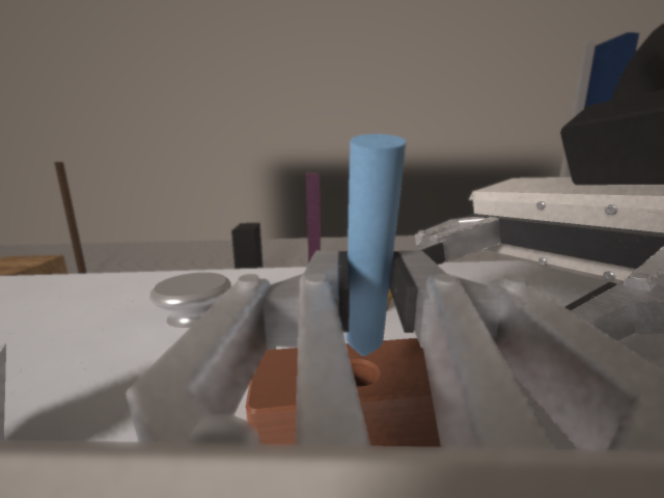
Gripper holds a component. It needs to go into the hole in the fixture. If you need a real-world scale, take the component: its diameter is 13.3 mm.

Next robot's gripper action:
Tilt the component's tail end 18 degrees farther from the camera, pivoting on its lower end. Move the component 2 mm left and 10 mm farther from the camera. Then slide it straight in.
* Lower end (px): (363, 351)
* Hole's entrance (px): (358, 371)
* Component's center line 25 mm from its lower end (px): (367, 301)
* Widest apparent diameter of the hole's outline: 38 px
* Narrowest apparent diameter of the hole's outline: 23 px
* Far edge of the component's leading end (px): (363, 347)
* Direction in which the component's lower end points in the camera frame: [0.01, 0.84, 0.55]
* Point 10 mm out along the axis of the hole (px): (358, 350)
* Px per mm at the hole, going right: 2.4
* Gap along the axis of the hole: 16 mm
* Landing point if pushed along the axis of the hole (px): (363, 387)
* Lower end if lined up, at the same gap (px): (358, 337)
